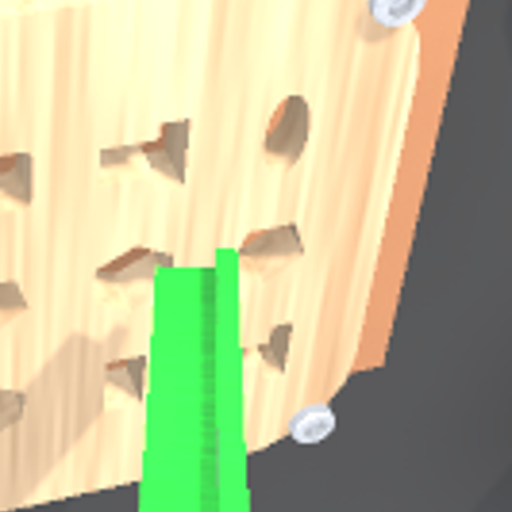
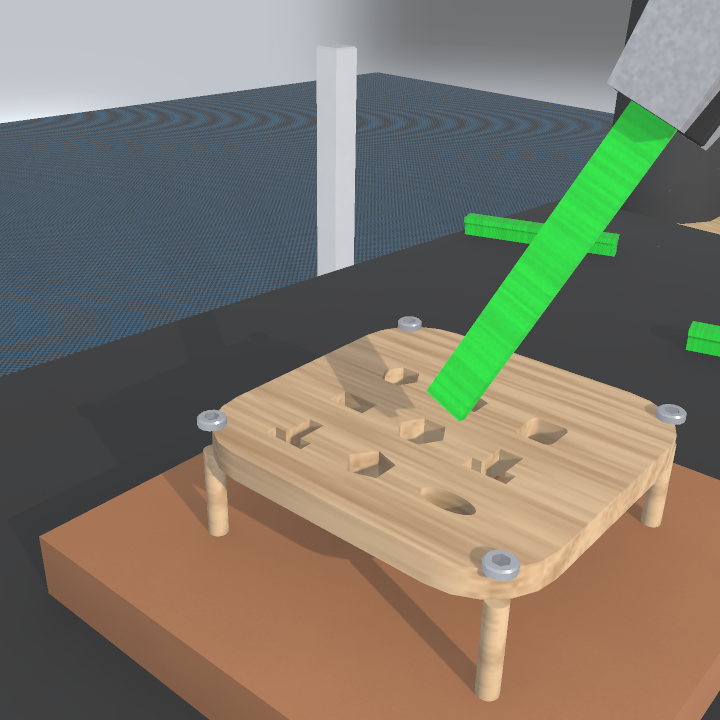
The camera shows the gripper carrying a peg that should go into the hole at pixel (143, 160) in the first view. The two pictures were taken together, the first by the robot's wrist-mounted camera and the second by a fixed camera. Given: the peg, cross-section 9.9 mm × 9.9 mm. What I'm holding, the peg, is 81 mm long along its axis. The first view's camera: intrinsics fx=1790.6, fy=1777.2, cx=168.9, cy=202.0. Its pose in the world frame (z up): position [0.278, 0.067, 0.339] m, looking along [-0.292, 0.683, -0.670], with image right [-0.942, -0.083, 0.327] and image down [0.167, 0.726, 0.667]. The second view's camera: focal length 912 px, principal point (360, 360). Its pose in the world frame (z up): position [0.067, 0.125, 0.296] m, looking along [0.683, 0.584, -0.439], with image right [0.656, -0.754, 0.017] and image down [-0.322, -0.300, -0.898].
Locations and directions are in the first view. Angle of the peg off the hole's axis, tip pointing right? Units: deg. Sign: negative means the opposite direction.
11
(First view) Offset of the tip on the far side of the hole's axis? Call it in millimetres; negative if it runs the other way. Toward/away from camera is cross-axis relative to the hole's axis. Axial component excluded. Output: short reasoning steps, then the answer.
The first view: tip at (196, 284), hole at (143, 160)
The second view: tip at (452, 404), hole at (497, 463)
Let g be the gap along the axis, d the offset away from the first view's camera, and s the offset to the right in the first view
s ≈ -0.9 mm
In the first view it looks 16.5 mm out along the axis: 0.72 g + 0.69 d = 16.5
In the second view it looks -10.9 mm across the axis (right is positive): -0.99 d - 0.13 s = -10.9
Solving: g = 12.3 mm, d = 11.1 mm
Answer: 11.1
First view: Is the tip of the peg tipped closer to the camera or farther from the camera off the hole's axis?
farther
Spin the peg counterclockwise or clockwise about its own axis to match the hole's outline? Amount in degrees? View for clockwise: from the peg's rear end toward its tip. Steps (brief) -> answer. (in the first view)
Across its tip, its midline runs from (155, 284) to (236, 285)
Matched to the hole, that would run from (155, 283) to (236, 285)
So it's rolled about 0°
Answer: 0 degrees
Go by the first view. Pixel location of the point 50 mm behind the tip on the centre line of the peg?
(193, 499)
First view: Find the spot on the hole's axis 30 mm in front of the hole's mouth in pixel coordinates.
(229, 335)
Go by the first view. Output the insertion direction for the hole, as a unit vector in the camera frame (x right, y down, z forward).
[-0.33, -0.67, 0.67]
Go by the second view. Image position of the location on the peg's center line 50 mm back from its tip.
(592, 212)
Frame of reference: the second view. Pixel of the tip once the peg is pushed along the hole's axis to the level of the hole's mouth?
(449, 452)
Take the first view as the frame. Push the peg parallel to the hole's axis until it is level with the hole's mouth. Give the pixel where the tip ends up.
(163, 217)
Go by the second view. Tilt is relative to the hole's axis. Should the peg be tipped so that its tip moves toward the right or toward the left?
Its tip should move toward the right.
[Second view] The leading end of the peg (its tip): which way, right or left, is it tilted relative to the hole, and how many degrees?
Left, 30°
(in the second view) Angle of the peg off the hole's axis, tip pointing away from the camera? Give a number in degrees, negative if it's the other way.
-7
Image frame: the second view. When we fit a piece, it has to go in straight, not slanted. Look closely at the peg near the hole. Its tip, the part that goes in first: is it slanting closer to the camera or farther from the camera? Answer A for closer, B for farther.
A
